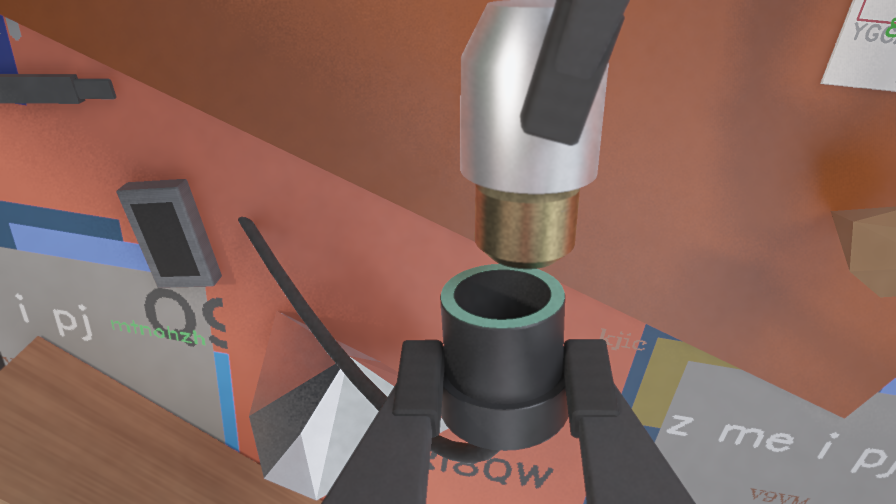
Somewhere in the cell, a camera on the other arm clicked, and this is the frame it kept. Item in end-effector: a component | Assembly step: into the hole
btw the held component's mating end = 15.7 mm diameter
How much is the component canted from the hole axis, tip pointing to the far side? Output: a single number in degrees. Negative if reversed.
-2

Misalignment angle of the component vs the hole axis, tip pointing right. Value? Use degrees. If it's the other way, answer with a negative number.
-3

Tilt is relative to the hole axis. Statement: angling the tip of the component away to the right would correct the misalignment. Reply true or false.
true

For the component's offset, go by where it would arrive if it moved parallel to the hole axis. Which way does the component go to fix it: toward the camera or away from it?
Away from the camera, 2 mm.

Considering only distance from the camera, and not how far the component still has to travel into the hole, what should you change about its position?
Move it farther from the camera

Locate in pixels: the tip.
[523, 253]

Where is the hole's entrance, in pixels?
[502, 293]

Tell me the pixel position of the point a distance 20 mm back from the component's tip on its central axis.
[530, 130]

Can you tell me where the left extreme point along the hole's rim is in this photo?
[453, 293]

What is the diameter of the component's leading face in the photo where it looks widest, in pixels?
69

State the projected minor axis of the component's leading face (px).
30

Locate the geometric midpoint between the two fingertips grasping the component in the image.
[540, 103]

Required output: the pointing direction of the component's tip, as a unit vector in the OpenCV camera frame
[0.01, 0.90, 0.43]

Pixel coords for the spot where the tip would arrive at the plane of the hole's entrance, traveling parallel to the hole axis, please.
[523, 298]
